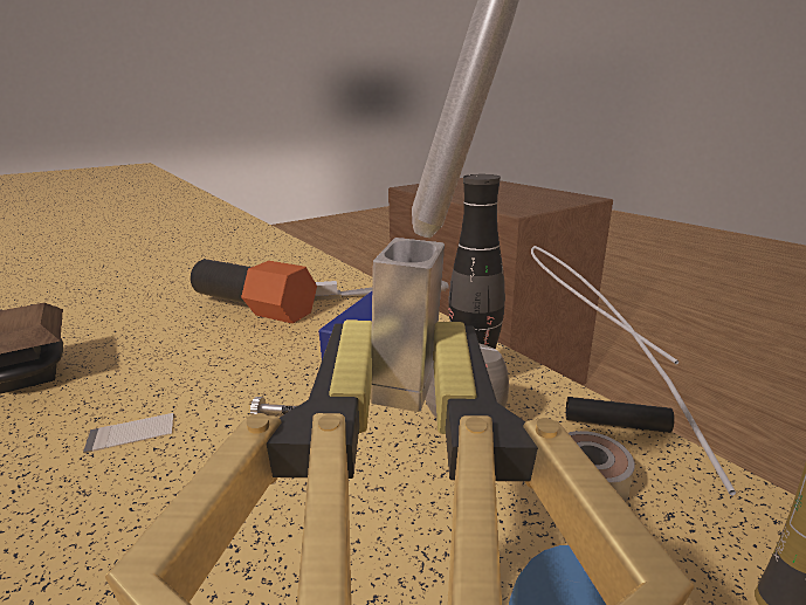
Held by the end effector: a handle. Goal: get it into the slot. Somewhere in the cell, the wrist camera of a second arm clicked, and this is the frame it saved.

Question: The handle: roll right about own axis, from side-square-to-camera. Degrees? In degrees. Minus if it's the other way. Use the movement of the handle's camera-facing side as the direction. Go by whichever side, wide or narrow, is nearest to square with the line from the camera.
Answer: 10
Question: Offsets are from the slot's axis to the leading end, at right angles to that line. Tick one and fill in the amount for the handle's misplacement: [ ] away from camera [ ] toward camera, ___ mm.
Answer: Toward camera, 6.2 mm
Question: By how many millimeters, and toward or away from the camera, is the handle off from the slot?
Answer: 6.2 mm toward the camera.
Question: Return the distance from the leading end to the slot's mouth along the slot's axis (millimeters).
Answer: 7.0 mm
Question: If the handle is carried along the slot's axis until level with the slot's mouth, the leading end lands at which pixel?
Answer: (420, 258)
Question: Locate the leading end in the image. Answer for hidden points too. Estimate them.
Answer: (421, 231)
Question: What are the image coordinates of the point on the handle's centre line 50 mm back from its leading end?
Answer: (494, 10)
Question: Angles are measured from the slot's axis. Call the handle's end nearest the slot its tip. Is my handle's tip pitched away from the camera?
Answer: No.
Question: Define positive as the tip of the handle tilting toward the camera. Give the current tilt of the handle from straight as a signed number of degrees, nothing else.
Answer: 2
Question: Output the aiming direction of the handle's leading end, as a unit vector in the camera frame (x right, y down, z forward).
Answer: [-0.30, 0.88, 0.37]
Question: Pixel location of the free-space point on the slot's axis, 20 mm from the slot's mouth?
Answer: (415, 174)
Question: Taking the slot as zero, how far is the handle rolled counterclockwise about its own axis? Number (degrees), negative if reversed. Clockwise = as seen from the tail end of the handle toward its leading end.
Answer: 17
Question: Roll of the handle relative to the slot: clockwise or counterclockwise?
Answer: counterclockwise
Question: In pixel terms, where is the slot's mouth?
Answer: (411, 250)
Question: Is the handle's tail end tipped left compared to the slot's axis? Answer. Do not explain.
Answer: no
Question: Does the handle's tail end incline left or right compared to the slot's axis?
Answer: right
